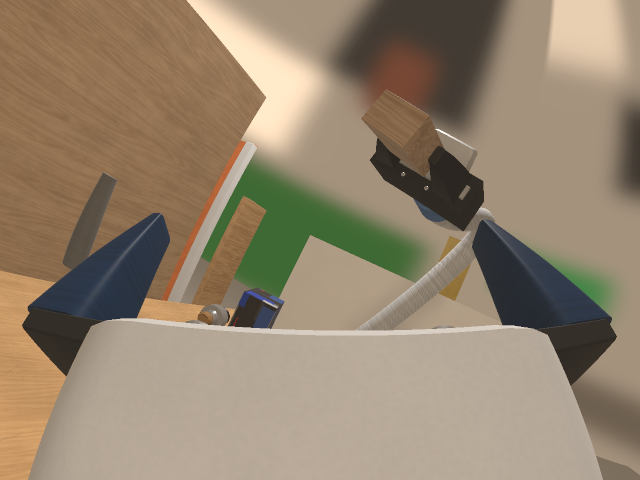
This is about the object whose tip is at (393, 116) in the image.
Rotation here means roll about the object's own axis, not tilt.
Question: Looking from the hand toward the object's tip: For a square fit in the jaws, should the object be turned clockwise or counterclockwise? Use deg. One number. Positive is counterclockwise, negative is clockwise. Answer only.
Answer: -7
